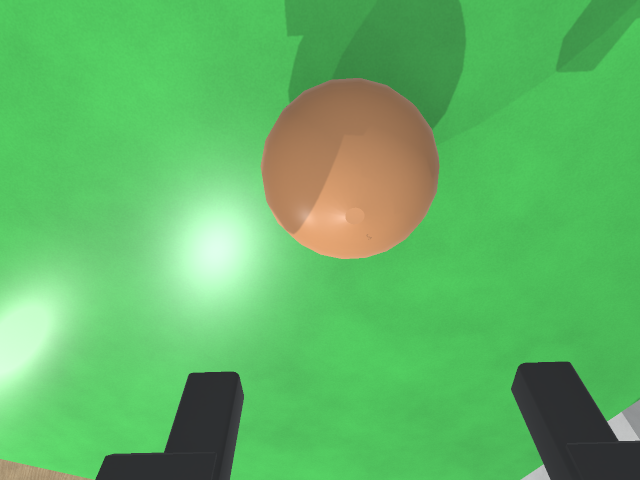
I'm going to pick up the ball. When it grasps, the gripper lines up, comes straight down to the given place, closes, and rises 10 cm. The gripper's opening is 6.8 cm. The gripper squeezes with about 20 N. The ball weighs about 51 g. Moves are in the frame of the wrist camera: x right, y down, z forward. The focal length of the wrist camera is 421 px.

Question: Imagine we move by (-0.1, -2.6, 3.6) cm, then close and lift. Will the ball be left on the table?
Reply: Yes

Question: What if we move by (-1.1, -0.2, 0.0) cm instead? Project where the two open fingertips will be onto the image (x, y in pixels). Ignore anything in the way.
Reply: (196, 379) and (467, 371)

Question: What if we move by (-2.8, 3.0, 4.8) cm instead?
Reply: (189, 423) and (375, 418)
